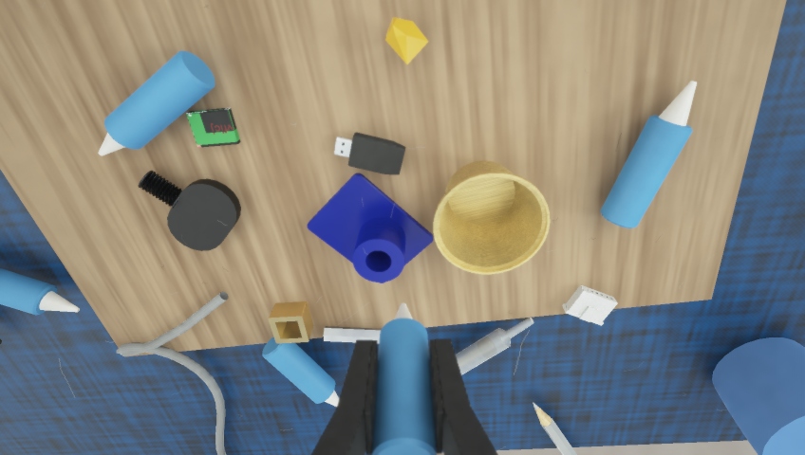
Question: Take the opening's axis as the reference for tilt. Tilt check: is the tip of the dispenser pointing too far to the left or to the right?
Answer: left

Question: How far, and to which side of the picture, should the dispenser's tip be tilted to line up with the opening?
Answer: 2° to the right

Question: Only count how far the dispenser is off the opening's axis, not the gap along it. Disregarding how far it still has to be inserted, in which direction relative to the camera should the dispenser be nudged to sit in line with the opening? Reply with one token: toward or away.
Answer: away

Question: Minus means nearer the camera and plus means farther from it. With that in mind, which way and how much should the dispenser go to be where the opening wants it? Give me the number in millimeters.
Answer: +1.9 mm

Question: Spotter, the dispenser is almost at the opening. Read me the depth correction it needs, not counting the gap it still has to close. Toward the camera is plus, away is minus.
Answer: -1.9 mm

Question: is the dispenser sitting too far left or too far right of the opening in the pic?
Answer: too far right

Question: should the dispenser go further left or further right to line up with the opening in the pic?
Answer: further left

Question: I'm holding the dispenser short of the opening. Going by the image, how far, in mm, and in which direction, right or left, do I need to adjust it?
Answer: 12.0 mm, left
